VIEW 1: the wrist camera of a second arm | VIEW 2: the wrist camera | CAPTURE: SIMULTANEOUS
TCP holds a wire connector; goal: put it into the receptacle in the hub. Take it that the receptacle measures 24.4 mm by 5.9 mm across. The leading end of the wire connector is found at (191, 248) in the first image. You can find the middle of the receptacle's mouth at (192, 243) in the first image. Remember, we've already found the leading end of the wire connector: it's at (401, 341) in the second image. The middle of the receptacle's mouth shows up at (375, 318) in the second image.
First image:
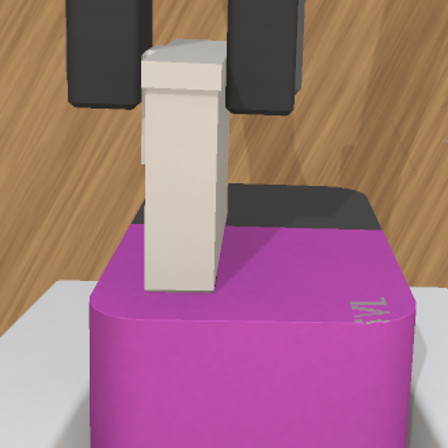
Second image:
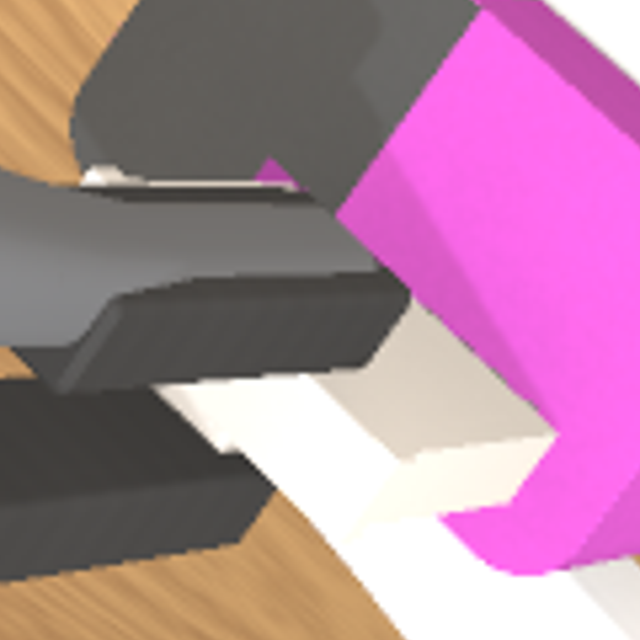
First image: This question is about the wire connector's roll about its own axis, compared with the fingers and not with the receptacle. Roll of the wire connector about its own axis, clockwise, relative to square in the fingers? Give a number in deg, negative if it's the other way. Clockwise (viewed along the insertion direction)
0
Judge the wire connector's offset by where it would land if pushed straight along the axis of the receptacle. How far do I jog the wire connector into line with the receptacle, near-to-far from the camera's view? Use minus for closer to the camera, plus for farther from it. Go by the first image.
+2.4 mm
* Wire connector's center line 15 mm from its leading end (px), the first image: (194, 90)
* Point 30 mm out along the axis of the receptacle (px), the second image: (47, 334)
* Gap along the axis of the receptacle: 0.2 mm
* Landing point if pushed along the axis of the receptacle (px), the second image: (403, 340)
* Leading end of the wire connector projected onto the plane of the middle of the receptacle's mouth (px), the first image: (191, 250)
